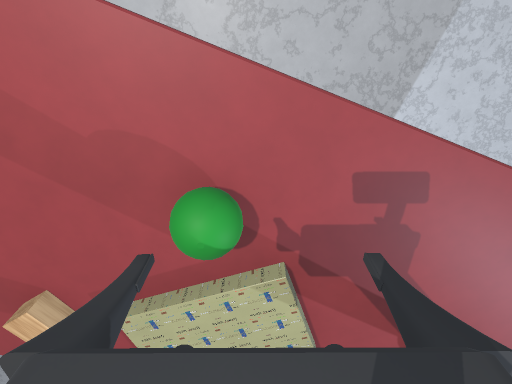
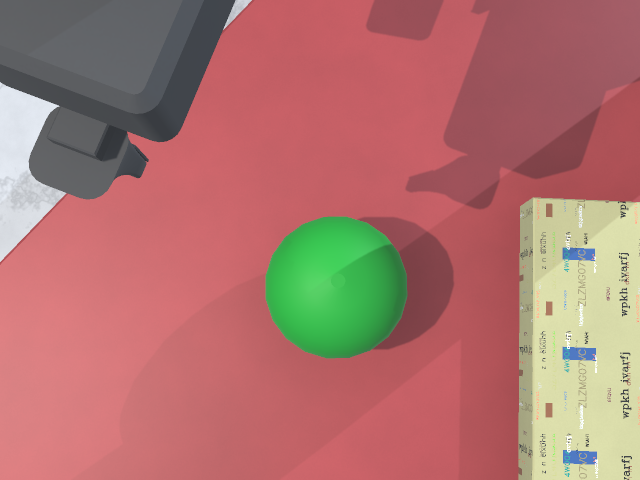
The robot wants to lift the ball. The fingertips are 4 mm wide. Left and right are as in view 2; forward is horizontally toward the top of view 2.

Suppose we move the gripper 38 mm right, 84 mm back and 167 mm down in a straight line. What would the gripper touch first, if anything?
The ball
